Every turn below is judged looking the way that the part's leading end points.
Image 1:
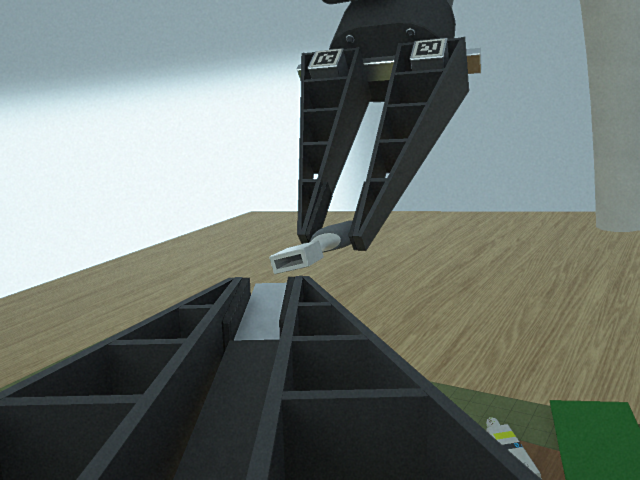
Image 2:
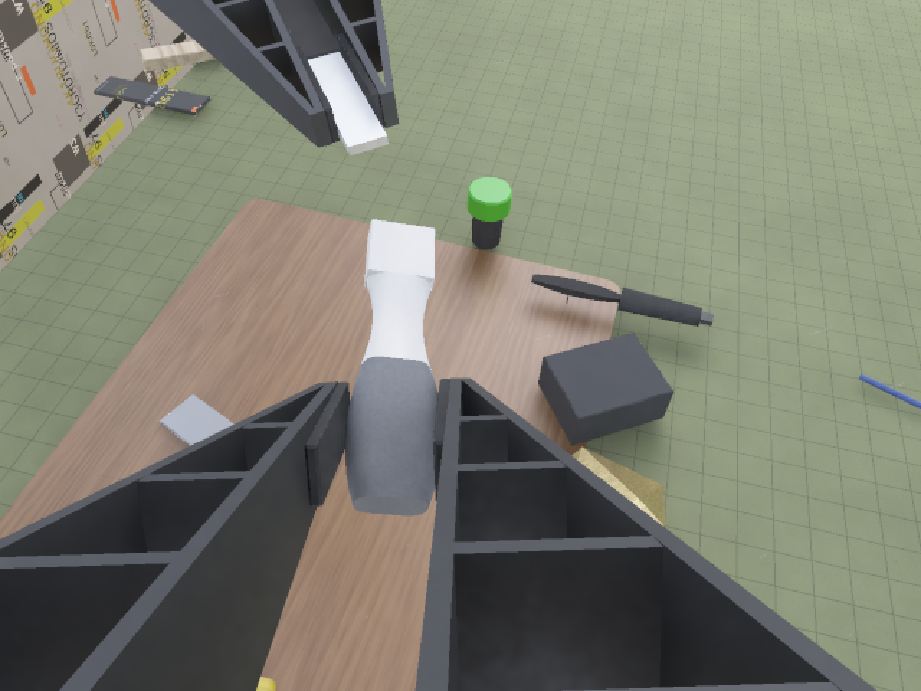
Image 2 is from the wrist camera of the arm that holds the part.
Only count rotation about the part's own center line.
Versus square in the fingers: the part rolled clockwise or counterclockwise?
Clockwise
